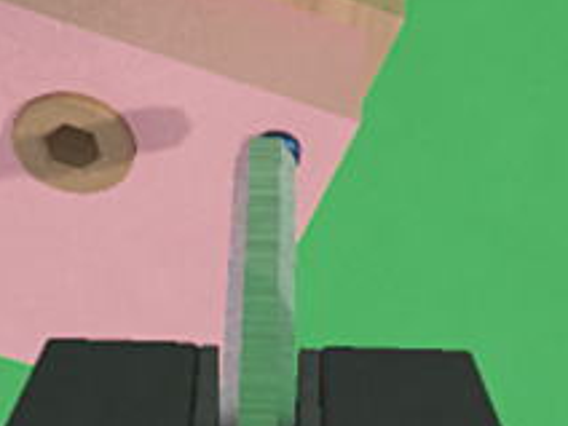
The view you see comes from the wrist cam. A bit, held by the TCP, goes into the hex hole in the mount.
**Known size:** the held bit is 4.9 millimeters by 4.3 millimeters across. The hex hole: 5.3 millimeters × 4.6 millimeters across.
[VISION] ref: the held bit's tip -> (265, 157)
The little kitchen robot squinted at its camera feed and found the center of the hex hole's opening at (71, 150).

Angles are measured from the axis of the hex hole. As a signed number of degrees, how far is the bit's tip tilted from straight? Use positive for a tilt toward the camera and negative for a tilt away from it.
-7°
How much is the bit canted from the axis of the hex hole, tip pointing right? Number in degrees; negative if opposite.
-3
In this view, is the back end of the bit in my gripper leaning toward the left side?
No
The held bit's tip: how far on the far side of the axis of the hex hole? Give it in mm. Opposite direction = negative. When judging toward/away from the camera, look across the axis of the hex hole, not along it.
-9.3
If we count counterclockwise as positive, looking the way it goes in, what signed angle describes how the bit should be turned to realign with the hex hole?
-18°
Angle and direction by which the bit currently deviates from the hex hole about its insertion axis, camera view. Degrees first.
18° counterclockwise
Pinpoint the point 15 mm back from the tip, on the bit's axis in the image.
(261, 275)
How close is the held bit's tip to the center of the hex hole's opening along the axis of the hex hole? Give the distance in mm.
6.0 mm
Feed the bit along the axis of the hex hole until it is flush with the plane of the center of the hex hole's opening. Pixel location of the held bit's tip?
(271, 110)
